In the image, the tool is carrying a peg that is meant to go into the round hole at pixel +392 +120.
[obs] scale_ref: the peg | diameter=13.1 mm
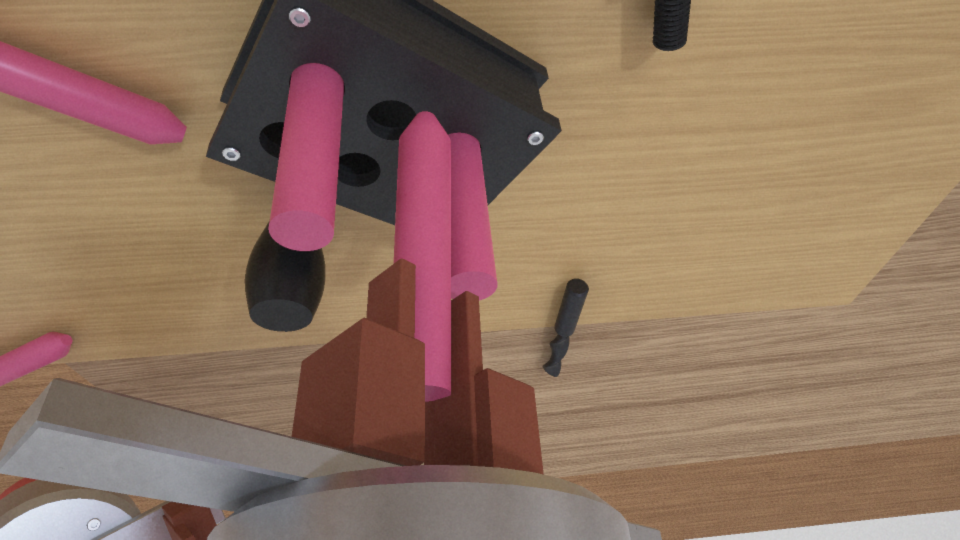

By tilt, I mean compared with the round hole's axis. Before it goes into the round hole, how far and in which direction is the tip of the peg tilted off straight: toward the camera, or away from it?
10.2° toward the camera
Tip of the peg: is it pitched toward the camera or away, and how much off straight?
Toward, 10.2°
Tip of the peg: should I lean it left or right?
Left.
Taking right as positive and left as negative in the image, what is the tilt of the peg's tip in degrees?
3.0°
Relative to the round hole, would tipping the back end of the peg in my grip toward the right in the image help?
Yes
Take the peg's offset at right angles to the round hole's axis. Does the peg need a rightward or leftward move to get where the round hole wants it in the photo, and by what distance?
Leftward, 8.8 mm
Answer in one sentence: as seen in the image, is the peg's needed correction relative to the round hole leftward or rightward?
Its needed correction is leftward.
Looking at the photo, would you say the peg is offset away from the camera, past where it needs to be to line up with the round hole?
No
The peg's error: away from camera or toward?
Toward the camera.
